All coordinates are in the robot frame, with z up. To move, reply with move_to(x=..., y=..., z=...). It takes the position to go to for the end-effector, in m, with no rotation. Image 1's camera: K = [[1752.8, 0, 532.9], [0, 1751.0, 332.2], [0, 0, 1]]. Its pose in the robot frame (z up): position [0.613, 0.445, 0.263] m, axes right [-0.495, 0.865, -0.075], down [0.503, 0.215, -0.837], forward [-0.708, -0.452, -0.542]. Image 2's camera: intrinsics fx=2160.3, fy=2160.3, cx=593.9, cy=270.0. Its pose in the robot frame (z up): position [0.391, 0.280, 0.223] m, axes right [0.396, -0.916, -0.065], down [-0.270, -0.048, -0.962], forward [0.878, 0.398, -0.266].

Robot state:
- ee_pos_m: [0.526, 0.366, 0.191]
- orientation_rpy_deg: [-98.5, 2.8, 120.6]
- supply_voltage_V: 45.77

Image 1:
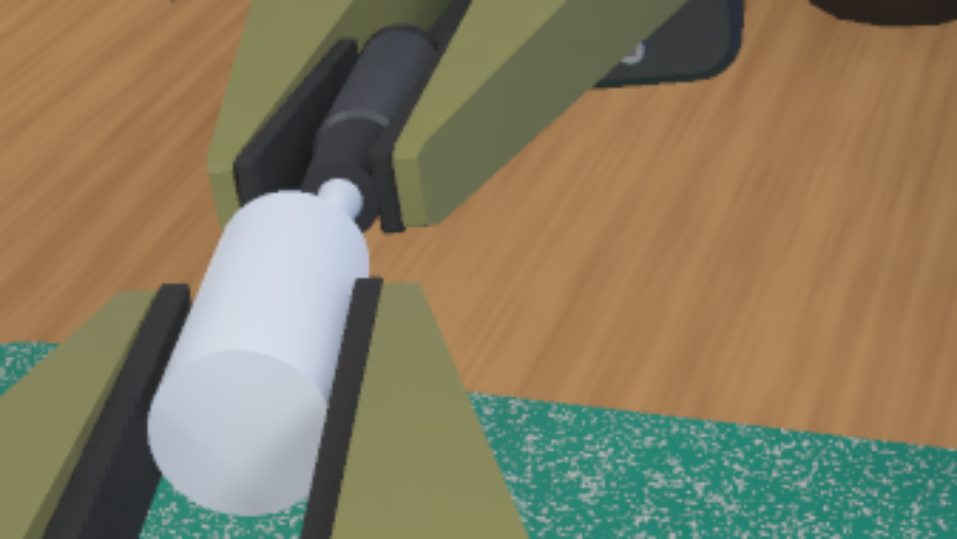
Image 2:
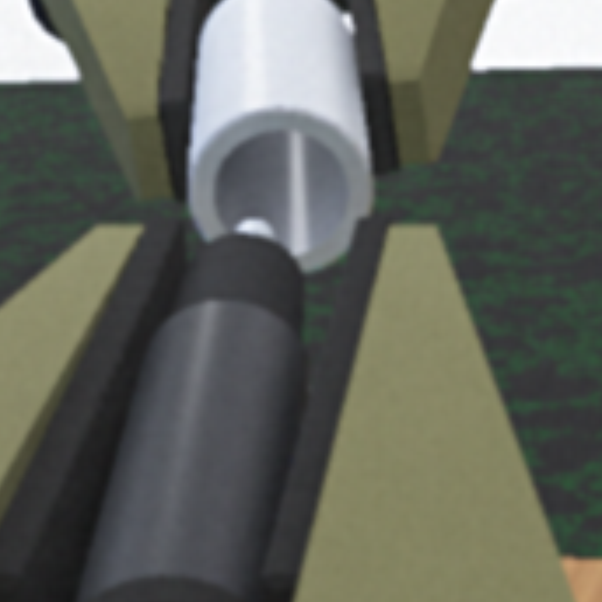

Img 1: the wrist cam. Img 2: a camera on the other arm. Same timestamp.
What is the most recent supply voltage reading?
45.77 V
